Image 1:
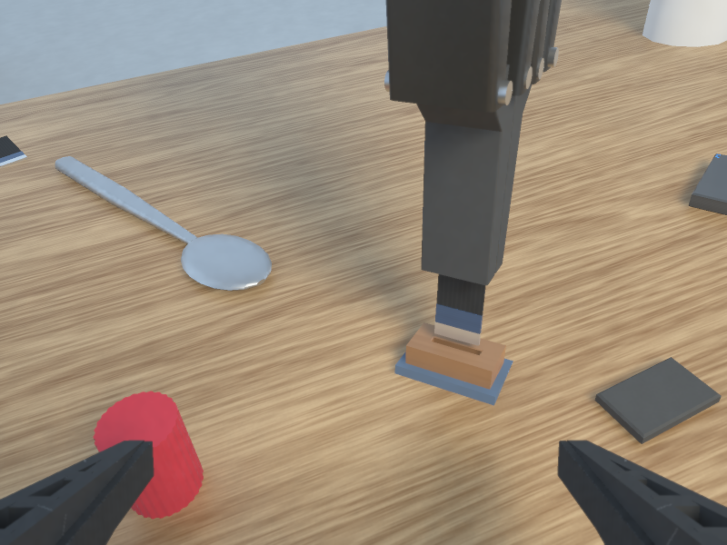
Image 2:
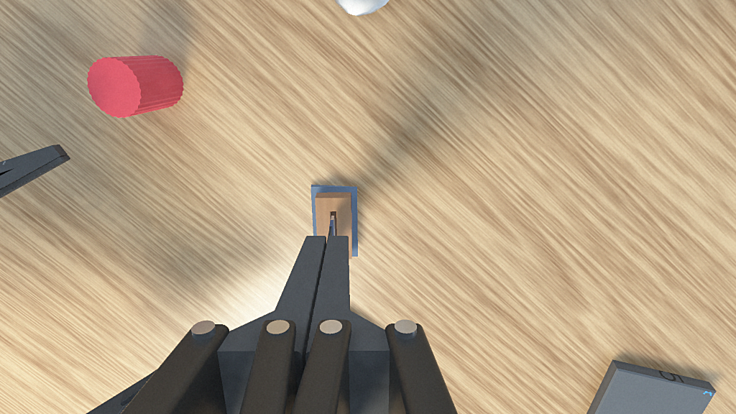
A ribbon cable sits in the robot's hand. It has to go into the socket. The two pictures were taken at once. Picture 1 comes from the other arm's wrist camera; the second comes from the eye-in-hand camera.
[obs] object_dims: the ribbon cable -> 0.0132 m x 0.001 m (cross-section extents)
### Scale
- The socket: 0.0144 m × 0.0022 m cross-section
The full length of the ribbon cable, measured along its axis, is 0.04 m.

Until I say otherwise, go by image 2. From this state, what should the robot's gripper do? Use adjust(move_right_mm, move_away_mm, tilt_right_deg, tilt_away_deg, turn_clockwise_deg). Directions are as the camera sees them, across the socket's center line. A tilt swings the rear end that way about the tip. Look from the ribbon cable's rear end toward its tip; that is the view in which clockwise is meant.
adjust(0.0, 0.0, 0, 0, 0)
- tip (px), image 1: (456, 338)
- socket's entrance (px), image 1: (456, 345)
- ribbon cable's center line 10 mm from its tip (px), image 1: (459, 309)
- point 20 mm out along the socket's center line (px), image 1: (461, 285)
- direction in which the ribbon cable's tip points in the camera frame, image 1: [0.01, 0.87, 0.49]
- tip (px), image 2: (333, 232)
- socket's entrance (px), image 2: (333, 229)
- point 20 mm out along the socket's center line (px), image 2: (329, 253)
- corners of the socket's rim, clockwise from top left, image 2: (330, 211), (336, 211), (337, 246), (331, 246)
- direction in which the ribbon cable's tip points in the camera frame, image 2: [0.00, -0.36, 0.93]
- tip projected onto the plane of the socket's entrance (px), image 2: (333, 229)
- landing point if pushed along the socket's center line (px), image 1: (456, 345)
